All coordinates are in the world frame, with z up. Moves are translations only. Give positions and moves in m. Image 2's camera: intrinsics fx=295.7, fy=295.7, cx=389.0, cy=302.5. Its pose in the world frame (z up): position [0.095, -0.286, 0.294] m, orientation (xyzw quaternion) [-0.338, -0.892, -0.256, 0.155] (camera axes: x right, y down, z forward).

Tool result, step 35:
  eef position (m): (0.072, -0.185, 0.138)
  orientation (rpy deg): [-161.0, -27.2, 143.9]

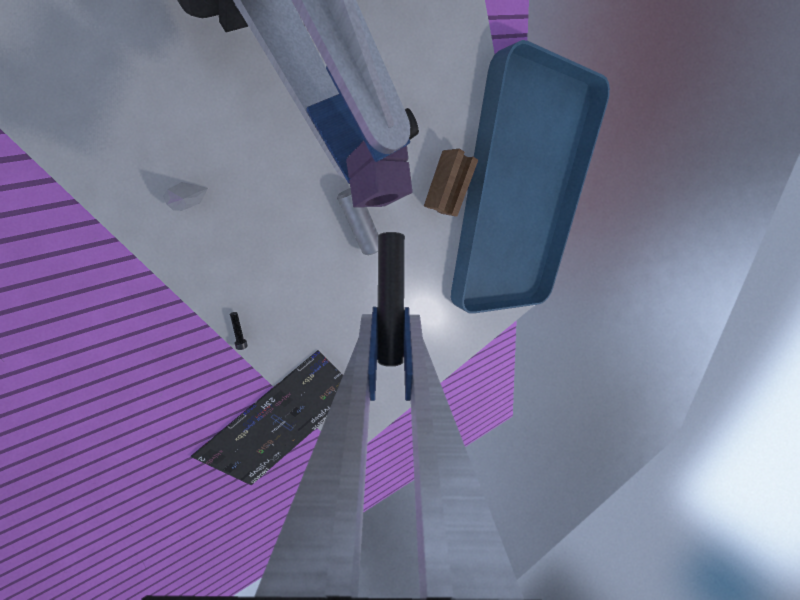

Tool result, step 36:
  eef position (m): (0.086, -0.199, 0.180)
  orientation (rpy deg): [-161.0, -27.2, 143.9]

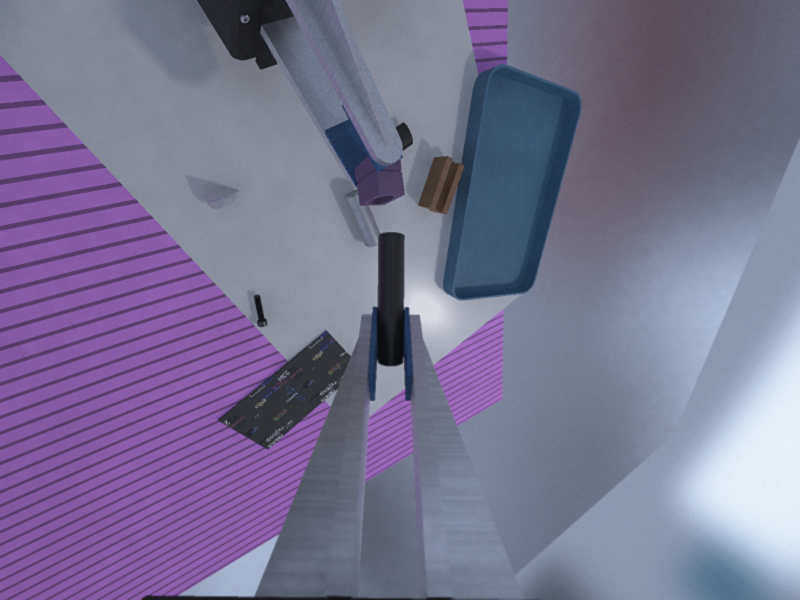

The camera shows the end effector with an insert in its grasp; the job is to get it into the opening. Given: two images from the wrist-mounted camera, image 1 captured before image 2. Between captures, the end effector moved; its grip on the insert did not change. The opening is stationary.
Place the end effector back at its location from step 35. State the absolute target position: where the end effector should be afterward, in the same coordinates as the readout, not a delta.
(0.072, -0.185, 0.138)

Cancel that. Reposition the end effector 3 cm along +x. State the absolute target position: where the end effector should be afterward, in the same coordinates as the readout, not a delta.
(0.116, -0.199, 0.180)
